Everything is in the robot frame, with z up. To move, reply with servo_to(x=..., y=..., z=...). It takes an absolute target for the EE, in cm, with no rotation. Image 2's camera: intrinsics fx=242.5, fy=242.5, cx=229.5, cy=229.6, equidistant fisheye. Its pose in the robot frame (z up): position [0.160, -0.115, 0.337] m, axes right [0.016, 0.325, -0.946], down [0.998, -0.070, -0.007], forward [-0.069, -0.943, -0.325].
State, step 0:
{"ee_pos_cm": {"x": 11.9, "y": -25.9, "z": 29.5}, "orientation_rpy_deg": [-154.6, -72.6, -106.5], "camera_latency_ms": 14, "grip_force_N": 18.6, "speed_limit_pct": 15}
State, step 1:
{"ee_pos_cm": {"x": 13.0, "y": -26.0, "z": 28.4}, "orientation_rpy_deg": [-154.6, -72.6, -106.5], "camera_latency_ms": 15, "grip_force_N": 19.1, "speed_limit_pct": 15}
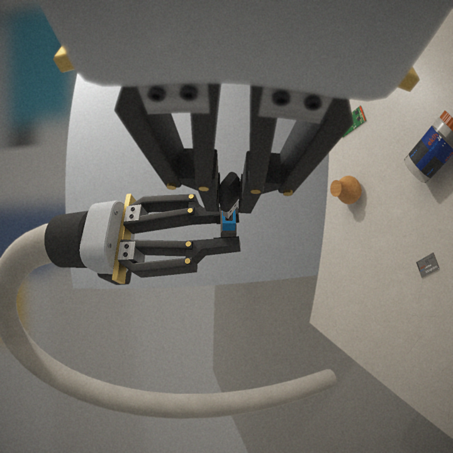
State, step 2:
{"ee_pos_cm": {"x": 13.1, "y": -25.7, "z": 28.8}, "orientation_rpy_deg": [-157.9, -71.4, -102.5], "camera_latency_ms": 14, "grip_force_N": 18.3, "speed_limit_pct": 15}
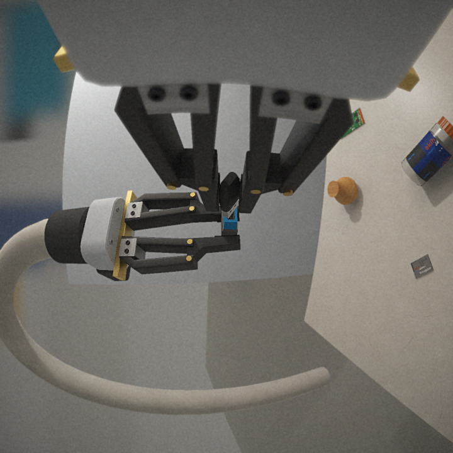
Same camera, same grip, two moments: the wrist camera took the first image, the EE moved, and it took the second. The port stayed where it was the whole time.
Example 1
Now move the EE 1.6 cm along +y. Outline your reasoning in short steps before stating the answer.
Now at {"x": 13.1, "y": -25.7, "z": 28.8}
Move by {"x": 0.0, "y": 1.6, "z": 0.0}
x: 13.1 + 0.0 = 13.1
y: -25.7 + 1.6 = -24.1
z: 28.8 + 0.0 = 28.8
=> servo_to(x=13.1, y=-24.1, z=28.8)

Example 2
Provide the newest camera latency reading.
14 ms
